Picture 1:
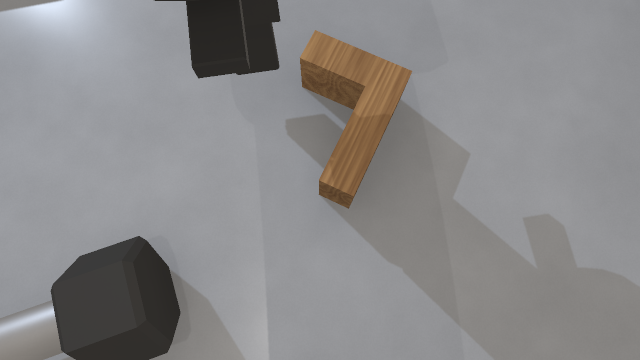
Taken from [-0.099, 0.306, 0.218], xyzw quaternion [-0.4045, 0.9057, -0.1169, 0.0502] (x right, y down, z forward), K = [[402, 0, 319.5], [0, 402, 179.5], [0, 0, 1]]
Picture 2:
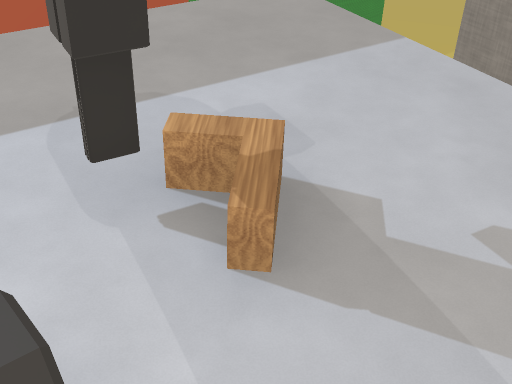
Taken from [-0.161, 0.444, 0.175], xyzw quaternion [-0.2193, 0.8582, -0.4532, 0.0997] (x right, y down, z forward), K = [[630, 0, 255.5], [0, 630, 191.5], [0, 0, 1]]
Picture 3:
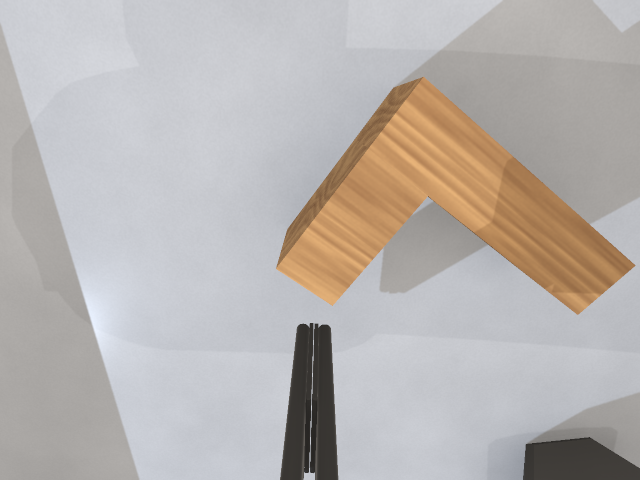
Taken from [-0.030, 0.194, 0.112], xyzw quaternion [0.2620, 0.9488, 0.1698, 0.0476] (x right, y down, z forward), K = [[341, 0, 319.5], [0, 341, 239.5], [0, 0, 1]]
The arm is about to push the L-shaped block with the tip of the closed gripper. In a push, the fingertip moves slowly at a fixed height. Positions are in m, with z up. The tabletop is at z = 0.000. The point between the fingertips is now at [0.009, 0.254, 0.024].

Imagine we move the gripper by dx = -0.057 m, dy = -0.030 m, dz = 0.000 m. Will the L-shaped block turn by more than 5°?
Yes.

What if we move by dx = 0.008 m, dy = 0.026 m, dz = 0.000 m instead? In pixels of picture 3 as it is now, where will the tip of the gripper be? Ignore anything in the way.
[332, 418]

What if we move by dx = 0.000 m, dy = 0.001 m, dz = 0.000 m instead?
[314, 356]

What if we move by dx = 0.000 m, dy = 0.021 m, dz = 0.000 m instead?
[346, 400]

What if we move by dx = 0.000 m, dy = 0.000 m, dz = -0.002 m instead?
[313, 350]

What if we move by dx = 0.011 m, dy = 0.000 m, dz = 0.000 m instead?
[282, 370]

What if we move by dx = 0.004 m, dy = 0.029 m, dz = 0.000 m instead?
[346, 419]

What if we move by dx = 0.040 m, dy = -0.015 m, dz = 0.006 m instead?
[177, 387]
